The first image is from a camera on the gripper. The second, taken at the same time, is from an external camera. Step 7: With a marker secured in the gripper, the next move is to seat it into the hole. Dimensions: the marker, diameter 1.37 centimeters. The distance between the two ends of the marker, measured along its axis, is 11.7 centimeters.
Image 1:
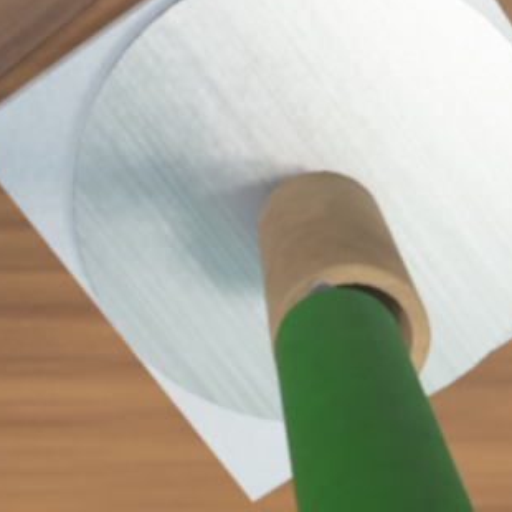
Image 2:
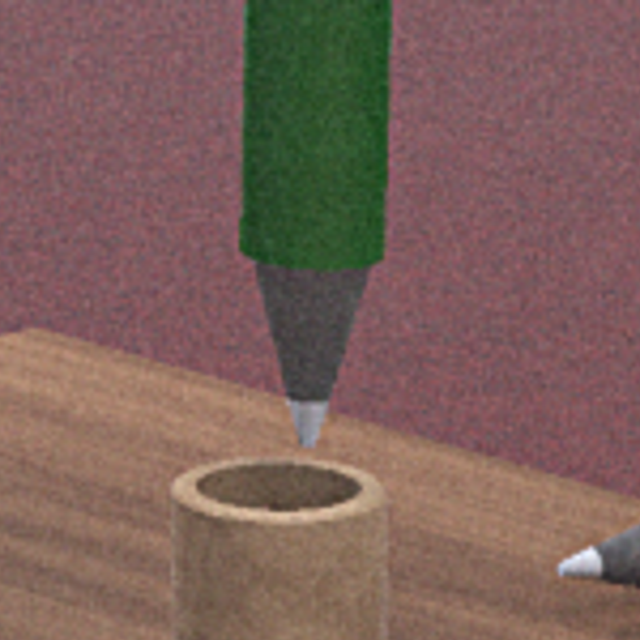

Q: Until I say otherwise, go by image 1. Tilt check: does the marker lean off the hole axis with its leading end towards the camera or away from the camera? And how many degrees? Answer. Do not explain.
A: 2 deg away
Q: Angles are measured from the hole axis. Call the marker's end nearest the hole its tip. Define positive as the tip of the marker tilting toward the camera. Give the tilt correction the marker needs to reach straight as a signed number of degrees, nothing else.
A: 2
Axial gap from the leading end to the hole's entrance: 1.6 mm
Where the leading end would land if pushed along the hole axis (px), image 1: (319, 280)
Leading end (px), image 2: (307, 445)
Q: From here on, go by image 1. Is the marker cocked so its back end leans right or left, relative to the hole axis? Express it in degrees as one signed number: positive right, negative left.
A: 1
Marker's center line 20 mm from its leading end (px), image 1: (338, 352)
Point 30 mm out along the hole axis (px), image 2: (278, 175)
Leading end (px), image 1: (320, 285)
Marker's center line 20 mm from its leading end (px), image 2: (312, 241)
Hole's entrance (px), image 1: (351, 340)
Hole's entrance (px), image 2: (278, 486)
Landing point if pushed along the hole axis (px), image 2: (307, 461)
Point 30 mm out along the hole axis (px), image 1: (386, 467)
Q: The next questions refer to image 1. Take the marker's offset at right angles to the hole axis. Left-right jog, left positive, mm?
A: -2.0 mm
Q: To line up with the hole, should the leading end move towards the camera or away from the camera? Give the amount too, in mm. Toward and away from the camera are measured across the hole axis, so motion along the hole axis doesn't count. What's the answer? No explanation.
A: 8.9 mm away
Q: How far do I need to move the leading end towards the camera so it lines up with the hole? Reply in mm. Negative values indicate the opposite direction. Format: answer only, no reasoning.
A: -8.9
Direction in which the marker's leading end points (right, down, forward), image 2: [-0.08, 0.93, 0.37]
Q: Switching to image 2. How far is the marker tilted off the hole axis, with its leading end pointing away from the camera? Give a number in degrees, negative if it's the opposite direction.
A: -1
